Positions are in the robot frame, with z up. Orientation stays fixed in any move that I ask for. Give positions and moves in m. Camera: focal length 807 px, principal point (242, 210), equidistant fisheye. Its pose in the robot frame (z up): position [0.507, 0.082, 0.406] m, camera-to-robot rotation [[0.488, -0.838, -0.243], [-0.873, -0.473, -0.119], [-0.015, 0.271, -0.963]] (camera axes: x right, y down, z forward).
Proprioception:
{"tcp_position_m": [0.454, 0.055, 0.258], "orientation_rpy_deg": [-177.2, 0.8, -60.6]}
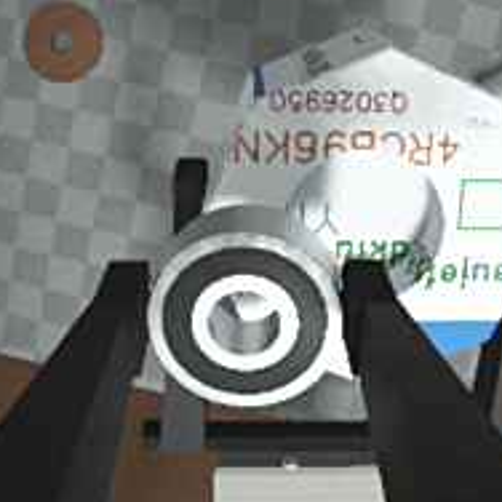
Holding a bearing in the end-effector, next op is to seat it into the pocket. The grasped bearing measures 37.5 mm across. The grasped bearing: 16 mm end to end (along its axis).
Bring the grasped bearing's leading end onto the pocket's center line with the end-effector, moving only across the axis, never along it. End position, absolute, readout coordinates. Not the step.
[0.472, 0.034, 0.258]
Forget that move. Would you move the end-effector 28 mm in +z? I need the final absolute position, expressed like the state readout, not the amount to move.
[0.454, 0.055, 0.286]
